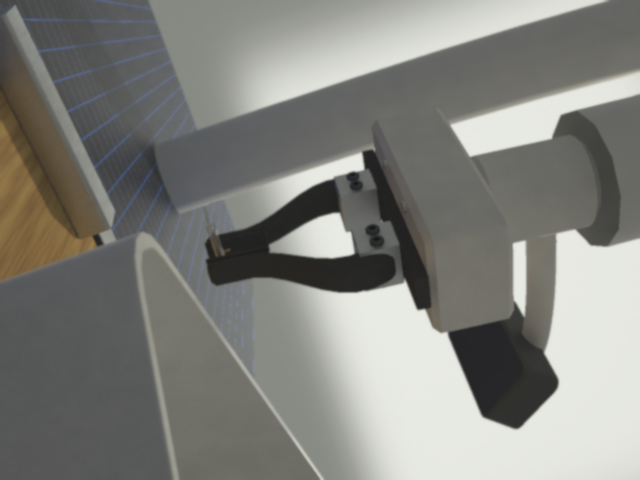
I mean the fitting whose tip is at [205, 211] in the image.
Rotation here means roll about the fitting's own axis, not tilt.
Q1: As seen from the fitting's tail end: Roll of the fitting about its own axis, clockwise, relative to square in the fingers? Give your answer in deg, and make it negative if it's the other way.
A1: 8
